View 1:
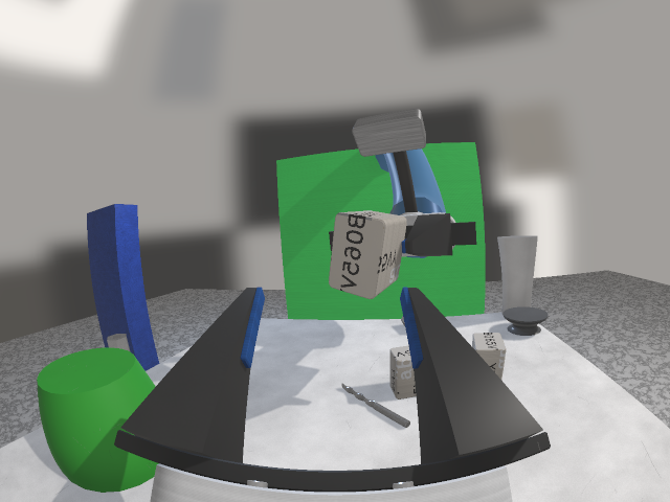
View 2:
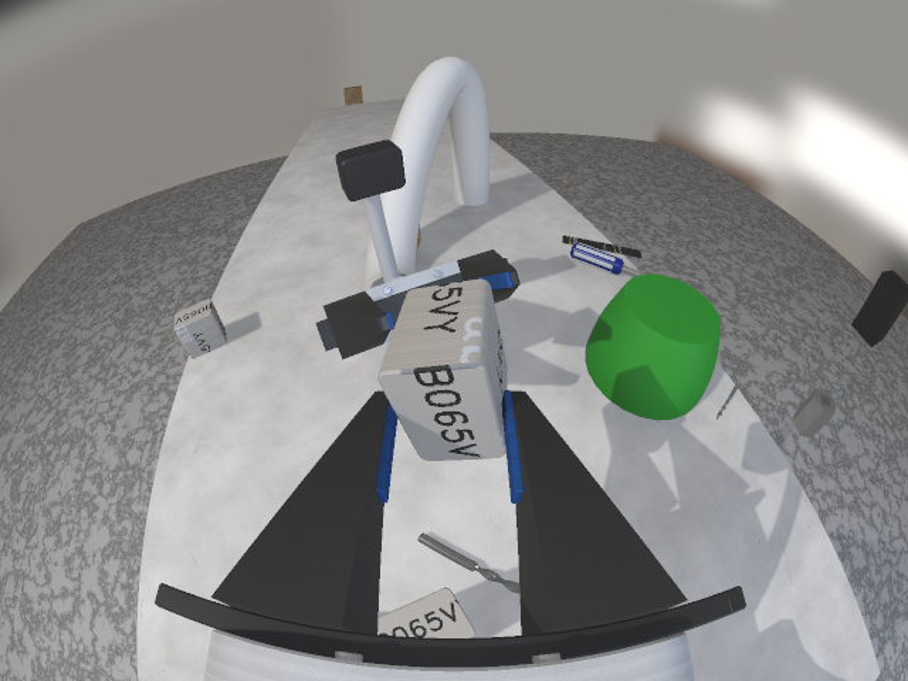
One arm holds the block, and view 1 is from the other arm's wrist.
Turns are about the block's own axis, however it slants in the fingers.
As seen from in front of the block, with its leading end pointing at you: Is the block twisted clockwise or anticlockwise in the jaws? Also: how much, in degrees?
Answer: Clockwise, 13.6°
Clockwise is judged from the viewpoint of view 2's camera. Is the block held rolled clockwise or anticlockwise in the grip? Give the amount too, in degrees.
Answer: Anticlockwise, 13.6°
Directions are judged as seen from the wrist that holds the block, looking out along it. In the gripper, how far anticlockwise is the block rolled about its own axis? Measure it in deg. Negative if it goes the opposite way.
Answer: 13.6
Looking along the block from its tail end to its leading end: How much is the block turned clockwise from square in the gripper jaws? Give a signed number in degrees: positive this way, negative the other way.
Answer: -13.6
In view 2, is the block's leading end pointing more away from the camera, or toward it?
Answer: Away
